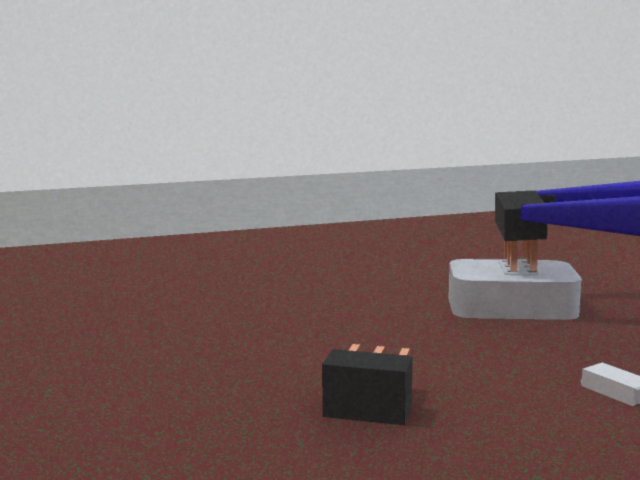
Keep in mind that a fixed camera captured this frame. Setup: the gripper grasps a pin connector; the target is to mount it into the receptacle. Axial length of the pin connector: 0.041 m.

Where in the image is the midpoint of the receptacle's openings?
[518, 265]
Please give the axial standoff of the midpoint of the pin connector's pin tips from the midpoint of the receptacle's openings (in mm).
2.1
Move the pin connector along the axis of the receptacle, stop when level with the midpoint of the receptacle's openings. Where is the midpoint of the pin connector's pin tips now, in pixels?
[520, 266]
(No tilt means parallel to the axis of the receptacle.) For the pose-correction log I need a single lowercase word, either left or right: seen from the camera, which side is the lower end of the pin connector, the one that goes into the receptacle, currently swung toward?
right
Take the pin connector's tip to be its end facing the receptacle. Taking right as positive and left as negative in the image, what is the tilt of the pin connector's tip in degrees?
2.2°
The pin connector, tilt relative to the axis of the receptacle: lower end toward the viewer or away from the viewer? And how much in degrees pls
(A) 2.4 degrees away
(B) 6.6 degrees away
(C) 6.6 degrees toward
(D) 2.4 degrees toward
B
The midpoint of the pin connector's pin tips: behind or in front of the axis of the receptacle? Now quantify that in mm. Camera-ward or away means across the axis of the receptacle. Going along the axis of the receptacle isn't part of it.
Hard to tell from this view: probably between 8.0 mm in front and 3.0 mm behind. I'd look again from closer, or from another side.
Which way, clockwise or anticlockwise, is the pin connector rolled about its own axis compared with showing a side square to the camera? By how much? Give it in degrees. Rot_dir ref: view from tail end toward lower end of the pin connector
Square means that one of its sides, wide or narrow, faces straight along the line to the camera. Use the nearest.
10.1 degrees anticlockwise
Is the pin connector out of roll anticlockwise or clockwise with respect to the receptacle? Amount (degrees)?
1.8 degrees anticlockwise
